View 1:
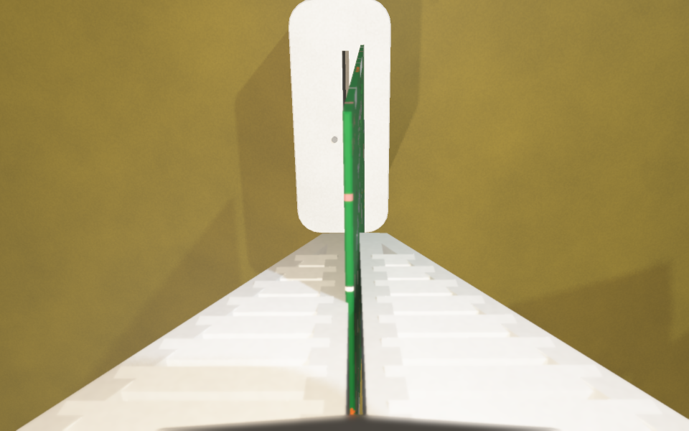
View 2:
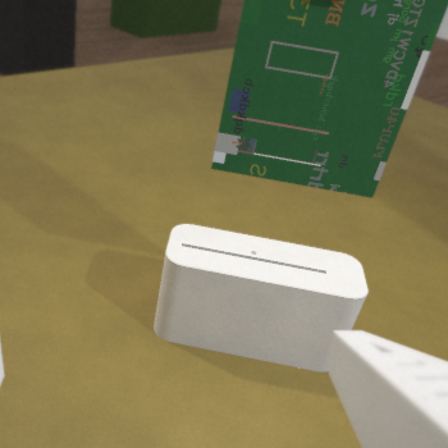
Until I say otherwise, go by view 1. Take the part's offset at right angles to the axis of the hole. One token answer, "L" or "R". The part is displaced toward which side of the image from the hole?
R
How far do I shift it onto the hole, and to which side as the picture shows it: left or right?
5 mm to the left
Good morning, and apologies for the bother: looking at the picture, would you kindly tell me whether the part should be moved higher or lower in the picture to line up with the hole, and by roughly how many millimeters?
Lower, by 5 mm
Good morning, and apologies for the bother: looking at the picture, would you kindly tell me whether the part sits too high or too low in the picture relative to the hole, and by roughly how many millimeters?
Too high, by 5 mm
